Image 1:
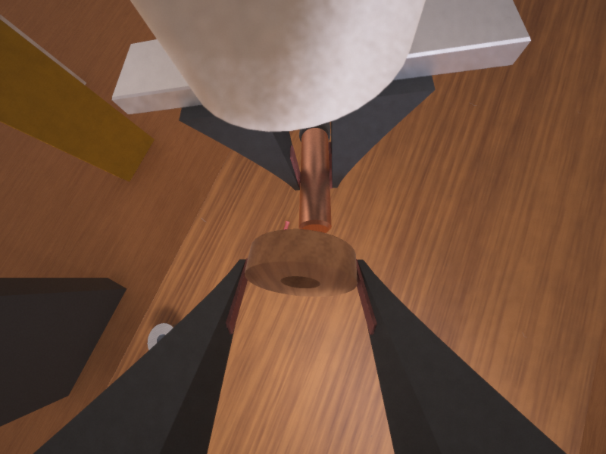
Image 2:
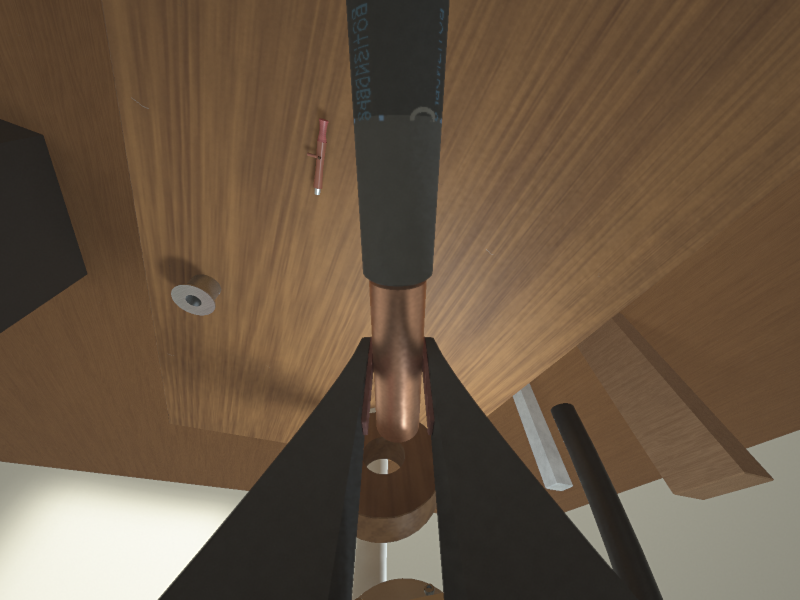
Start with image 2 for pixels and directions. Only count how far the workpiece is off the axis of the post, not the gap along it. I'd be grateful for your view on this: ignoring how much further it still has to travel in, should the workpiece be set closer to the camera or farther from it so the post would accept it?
farther
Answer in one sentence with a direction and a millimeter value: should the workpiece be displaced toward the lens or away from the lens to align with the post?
It should be displaced 2.3 mm away from the lens.
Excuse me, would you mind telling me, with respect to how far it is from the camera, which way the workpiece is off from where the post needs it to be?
Too near the camera
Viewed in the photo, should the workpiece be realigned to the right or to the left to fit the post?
Right
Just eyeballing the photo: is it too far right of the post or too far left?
It's too far left.
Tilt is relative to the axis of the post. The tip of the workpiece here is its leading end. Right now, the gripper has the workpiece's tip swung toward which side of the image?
Right
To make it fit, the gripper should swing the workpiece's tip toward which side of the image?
Left
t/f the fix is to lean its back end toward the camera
false
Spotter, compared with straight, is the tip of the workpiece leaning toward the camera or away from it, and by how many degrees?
Away from the camera, 6°
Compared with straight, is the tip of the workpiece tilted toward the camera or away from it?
The tip is tilted 6° away from the camera.
